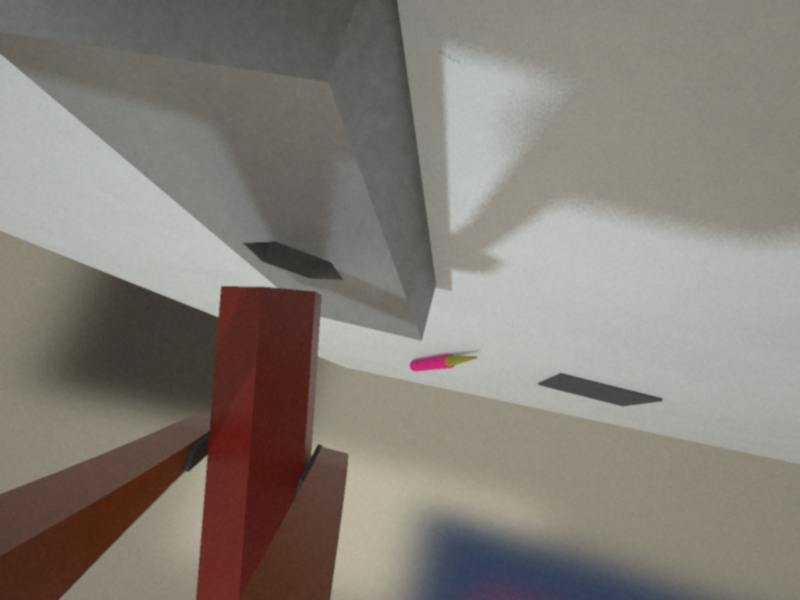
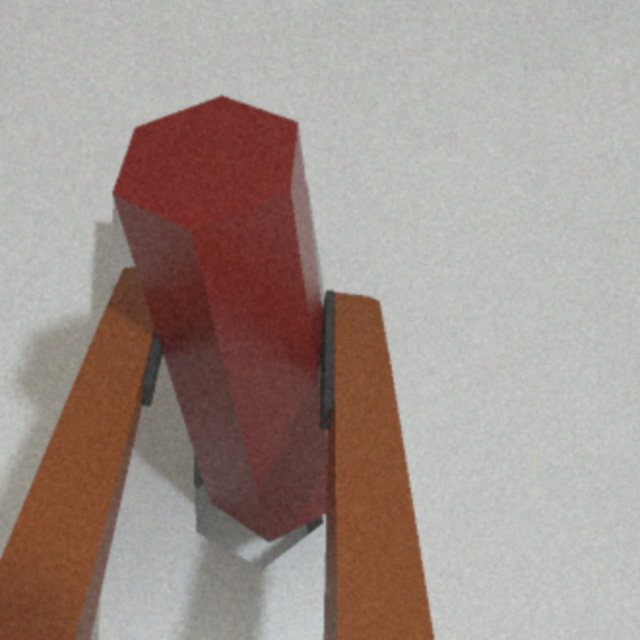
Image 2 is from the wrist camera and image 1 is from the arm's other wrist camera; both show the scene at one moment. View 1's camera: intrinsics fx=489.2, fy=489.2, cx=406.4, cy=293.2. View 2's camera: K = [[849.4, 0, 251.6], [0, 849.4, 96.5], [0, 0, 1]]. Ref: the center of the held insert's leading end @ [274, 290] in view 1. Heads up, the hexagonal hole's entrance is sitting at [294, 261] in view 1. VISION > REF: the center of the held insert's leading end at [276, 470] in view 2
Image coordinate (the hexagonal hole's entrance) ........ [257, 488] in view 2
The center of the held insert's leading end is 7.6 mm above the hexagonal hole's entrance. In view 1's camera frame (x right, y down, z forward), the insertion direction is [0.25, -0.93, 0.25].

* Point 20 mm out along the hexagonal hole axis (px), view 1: [266, 345]
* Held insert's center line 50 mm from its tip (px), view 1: [258, 515]
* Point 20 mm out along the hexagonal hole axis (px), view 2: [265, 446]
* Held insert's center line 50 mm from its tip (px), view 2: [231, 263]
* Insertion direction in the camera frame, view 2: [-0.06, 0.66, 0.74]
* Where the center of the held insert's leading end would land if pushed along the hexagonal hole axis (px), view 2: [272, 485]
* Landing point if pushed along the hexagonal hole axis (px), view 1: [284, 260]
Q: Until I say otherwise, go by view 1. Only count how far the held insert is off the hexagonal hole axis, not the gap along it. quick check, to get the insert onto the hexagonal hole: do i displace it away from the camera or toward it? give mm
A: toward the camera, 1.4 mm
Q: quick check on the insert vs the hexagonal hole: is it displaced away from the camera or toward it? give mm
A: away from the camera, 1.4 mm
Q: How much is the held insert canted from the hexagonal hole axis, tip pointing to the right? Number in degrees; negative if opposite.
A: -14
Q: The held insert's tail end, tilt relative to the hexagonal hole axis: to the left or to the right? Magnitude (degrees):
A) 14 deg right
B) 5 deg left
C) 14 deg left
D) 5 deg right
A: A
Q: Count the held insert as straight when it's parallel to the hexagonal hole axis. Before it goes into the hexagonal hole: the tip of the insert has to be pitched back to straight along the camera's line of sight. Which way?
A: Away from the lens
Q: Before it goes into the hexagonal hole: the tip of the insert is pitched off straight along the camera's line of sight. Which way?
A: Toward the lens
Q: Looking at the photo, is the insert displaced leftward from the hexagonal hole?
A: Yes
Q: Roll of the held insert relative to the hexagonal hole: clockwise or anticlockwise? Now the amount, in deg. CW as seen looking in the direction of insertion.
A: Clockwise, 11 deg
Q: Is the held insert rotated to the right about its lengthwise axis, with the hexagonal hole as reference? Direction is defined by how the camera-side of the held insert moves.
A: Yes
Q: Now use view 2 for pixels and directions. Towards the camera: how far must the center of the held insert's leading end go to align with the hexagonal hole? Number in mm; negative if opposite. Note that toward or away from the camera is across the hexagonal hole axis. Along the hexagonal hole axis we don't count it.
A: +1.2
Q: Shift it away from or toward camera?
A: Toward
